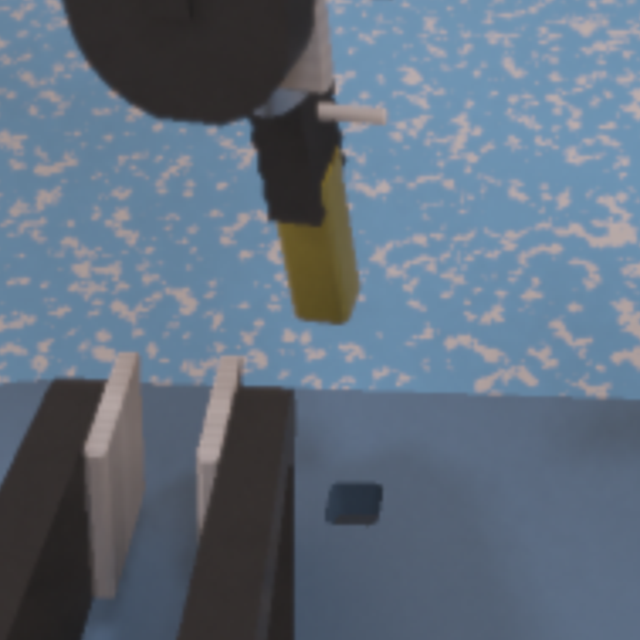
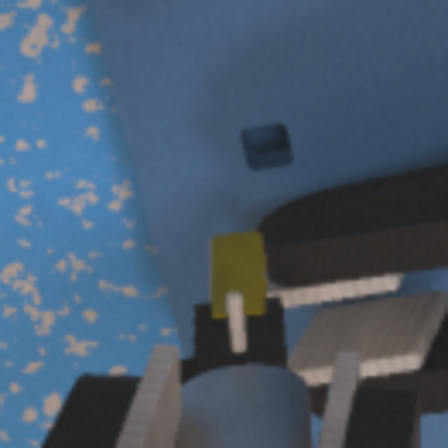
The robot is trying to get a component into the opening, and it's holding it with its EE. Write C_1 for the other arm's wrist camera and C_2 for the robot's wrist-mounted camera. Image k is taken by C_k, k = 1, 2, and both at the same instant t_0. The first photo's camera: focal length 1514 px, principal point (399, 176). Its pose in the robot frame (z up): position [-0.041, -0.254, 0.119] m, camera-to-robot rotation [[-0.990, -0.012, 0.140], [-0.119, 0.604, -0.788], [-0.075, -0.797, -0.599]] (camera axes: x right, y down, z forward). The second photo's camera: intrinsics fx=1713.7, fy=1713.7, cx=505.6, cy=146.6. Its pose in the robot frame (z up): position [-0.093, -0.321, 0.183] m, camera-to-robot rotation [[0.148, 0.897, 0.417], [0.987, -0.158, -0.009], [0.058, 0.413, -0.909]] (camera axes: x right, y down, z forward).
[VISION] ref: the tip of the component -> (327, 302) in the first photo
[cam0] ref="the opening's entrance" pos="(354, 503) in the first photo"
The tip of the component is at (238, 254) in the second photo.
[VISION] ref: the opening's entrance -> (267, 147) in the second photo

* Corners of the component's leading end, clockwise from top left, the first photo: (308, 278), (363, 284), (348, 327), (291, 320)
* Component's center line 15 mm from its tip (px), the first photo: (305, 176)
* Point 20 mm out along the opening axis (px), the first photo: (333, 353)
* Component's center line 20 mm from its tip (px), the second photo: (241, 356)
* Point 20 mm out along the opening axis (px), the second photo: (253, 228)
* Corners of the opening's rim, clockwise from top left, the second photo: (238, 129), (285, 122), (295, 164), (248, 172)
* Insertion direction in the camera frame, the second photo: [-0.06, -0.41, 0.91]
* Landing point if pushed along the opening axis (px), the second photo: (256, 150)
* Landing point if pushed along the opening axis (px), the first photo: (354, 493)
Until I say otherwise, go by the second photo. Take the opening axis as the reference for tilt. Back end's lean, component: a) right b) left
a
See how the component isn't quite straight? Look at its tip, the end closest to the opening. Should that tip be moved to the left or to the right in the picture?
Right
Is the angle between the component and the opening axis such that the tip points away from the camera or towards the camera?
Away
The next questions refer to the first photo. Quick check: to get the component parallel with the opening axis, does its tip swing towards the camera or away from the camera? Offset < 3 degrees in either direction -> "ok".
Towards
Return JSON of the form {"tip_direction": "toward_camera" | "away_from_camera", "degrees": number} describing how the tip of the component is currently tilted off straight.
{"tip_direction": "away_from_camera", "degrees": 5}
